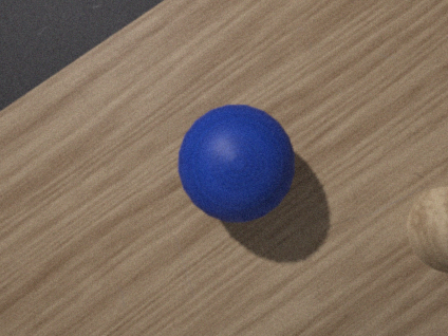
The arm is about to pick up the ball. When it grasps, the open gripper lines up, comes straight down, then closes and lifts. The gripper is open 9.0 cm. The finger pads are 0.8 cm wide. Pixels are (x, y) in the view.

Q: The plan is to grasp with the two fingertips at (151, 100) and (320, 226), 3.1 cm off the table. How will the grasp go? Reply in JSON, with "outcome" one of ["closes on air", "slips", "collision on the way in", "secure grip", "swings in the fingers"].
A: {"outcome": "secure grip"}
